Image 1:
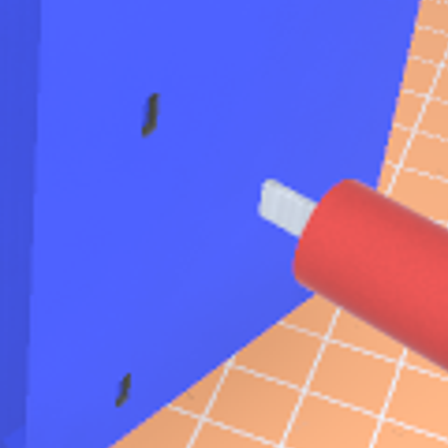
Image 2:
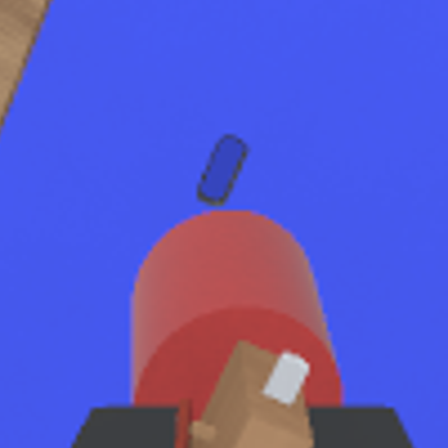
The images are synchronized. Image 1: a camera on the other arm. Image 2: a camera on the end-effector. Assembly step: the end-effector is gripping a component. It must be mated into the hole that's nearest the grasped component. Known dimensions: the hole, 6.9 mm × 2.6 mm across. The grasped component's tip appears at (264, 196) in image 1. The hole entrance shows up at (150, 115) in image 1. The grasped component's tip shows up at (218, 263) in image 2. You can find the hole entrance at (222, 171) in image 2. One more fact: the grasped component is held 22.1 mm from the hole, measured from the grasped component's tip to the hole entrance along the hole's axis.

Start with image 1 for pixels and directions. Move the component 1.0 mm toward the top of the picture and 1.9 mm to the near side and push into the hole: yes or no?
No. Tilt the component's tail end 3° toward the bottom of the picture, pivoting on its tip. Roll it 2° counterclockwise, as seen from its tail end. Then make that move, and push it straight in.
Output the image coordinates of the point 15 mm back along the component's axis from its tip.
(351, 245)
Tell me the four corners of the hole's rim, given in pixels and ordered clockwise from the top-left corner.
(146, 99), (158, 93), (154, 130), (142, 136)
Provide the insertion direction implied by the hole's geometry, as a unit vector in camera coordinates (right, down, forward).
[-0.70, -0.47, 0.54]
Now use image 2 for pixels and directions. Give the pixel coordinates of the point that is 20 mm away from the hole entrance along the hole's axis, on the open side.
(220, 233)
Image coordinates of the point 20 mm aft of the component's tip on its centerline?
(228, 335)
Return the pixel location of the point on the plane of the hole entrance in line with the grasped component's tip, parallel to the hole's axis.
(220, 191)
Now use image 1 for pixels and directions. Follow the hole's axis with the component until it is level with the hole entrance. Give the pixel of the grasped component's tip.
(152, 124)
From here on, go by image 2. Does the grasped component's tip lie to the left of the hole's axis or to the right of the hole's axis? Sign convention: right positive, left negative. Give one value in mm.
-0.1
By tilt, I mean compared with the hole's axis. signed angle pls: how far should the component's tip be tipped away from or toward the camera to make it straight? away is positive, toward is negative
-2°
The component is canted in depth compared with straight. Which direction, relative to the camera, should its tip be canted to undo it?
Toward the camera
